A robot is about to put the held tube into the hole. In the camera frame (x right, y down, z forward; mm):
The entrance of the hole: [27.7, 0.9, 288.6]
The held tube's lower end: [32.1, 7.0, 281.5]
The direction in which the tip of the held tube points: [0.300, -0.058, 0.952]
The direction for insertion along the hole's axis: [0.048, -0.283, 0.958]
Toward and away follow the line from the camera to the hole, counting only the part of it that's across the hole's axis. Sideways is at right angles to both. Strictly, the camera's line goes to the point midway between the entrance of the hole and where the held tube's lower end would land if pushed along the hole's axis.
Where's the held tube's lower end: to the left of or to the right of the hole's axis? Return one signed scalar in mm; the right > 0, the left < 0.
4.1
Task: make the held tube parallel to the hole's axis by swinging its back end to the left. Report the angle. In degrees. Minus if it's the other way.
-12
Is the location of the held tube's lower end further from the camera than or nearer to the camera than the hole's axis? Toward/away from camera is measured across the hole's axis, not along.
further
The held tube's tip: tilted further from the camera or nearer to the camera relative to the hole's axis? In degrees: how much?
further, 15 degrees
